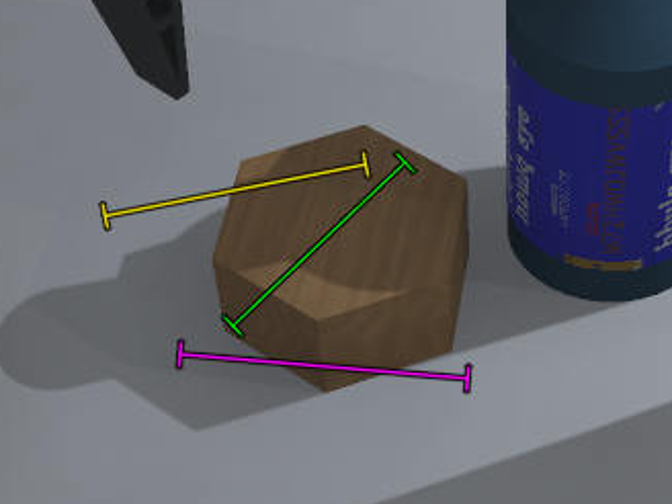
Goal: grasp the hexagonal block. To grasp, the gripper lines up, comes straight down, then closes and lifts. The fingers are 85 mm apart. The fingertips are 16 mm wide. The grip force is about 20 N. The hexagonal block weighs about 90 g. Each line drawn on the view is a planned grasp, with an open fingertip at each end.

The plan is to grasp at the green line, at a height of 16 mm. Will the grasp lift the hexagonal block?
Yes.
